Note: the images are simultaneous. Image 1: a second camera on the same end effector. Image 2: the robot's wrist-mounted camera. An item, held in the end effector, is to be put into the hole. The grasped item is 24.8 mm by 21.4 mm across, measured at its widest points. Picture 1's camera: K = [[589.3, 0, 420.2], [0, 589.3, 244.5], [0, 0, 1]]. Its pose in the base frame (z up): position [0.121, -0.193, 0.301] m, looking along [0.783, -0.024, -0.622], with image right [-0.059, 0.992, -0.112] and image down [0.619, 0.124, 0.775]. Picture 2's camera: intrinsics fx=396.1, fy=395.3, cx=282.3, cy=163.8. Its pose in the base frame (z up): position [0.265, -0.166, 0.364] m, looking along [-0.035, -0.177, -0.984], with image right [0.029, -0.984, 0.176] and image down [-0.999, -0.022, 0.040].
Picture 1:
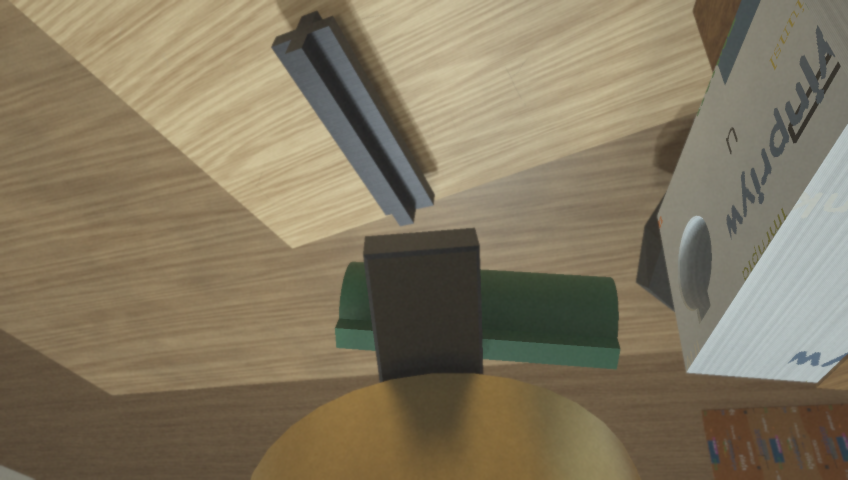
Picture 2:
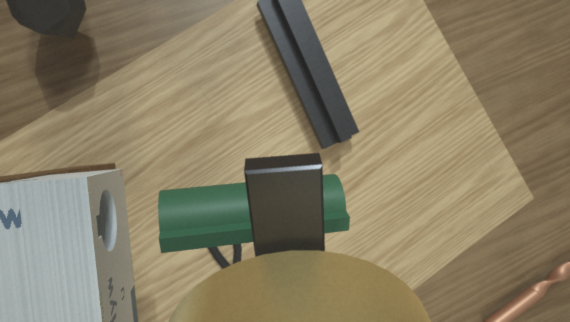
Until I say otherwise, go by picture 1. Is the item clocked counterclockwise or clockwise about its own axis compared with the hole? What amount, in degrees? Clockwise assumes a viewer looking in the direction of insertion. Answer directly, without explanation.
counterclockwise, 24°
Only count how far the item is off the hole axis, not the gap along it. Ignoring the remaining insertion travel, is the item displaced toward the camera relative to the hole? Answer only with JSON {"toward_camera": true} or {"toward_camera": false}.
{"toward_camera": true}
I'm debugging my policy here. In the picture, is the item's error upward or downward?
Downward
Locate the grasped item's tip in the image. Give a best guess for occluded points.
(608, 322)
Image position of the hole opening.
(693, 263)
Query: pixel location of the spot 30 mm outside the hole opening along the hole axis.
(572, 256)
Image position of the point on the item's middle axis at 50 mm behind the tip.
(400, 307)
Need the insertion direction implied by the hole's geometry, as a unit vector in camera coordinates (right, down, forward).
[0.99, 0.06, -0.11]
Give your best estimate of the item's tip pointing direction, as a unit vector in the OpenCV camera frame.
[0.99, 0.06, -0.11]
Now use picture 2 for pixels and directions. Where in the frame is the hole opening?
(108, 219)
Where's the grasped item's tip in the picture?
(163, 221)
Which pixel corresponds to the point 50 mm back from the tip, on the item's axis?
(303, 205)
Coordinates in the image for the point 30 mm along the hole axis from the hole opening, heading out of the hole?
(188, 211)
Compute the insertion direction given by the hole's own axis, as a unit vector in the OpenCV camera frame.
[-0.98, 0.09, -0.17]
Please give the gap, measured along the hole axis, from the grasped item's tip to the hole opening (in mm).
22.4 mm
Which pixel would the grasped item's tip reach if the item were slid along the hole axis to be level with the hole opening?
(94, 228)
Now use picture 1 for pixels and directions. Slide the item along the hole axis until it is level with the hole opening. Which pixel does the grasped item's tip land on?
(707, 328)
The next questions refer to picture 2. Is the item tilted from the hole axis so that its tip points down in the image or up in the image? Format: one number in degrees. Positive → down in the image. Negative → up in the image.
0
